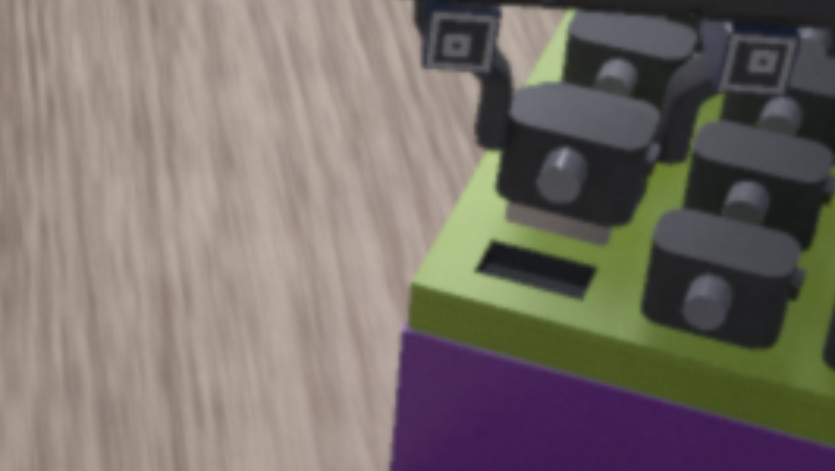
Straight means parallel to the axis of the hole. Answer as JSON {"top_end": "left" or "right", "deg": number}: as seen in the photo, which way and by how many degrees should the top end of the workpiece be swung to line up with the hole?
{"top_end": "left", "deg": 3}
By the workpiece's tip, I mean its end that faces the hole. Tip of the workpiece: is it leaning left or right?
Left.
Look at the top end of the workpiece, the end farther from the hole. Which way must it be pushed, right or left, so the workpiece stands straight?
Left
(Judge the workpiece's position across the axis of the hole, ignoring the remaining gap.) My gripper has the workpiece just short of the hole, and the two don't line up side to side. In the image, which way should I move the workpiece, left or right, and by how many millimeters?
Left, 4.6 mm
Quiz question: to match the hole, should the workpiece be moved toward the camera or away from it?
Away from it
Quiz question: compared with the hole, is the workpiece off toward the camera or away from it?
Toward it
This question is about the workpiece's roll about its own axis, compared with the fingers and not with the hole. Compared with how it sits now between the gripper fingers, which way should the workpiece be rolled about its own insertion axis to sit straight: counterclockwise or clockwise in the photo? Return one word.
counterclockwise
